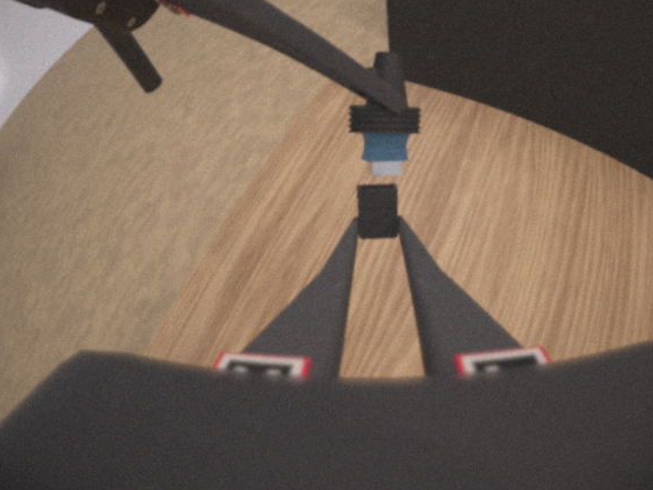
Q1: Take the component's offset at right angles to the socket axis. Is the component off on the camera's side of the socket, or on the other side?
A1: the other side
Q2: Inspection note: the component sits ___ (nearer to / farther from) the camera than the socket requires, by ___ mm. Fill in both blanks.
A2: Farther from, 7.9 mm
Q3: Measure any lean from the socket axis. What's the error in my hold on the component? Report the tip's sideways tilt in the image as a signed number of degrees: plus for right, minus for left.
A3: -4.4°
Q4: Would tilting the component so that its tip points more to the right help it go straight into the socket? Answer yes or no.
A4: yes
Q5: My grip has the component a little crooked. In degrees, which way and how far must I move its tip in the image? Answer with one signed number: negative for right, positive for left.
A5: -4.4°
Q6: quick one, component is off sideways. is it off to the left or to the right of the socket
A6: to the right
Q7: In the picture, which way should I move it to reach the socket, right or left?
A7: left
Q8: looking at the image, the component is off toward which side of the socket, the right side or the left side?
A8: the right side
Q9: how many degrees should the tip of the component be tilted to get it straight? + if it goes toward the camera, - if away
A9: -4.0°
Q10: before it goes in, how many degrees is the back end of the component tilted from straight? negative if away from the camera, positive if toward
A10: -4.0°
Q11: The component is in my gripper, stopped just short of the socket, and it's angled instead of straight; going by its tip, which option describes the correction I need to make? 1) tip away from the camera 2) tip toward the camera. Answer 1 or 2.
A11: 1
